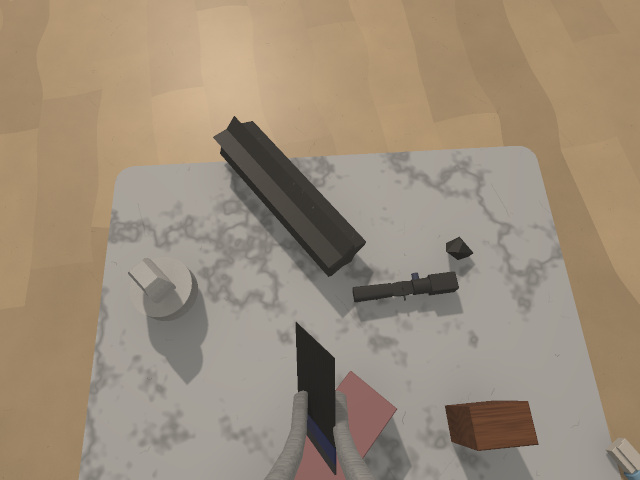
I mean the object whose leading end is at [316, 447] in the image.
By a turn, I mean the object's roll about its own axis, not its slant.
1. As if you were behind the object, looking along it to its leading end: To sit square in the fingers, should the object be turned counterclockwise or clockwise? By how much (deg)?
Clockwise, 27°
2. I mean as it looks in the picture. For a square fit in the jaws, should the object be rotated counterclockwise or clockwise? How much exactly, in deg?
Clockwise, 27°
